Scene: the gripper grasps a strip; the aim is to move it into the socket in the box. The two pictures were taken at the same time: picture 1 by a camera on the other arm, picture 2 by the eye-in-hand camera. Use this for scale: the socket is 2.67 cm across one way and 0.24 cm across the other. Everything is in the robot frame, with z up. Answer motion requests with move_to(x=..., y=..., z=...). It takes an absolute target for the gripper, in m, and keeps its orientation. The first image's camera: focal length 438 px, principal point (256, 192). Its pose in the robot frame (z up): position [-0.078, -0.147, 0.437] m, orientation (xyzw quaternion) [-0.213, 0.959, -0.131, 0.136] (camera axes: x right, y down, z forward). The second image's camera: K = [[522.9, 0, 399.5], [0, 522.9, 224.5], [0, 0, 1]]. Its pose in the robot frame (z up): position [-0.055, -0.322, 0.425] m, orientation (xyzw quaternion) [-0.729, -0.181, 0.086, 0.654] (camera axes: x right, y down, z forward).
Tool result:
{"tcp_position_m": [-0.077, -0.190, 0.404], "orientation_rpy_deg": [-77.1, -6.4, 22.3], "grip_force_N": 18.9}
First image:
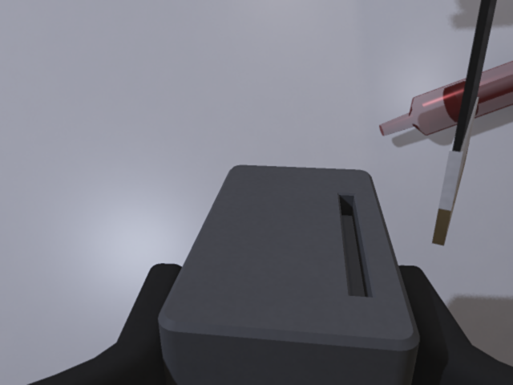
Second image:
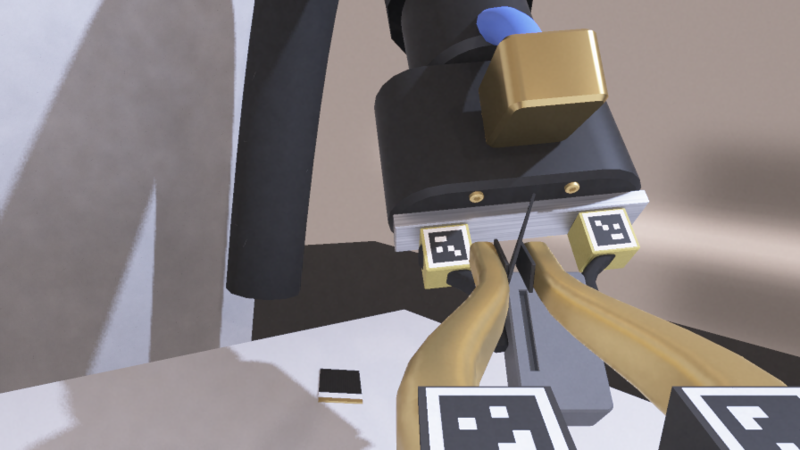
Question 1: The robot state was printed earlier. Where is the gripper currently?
[-0.077, -0.190, 0.404]
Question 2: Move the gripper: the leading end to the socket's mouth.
move_to(x=-0.068, y=-0.181, z=0.400)
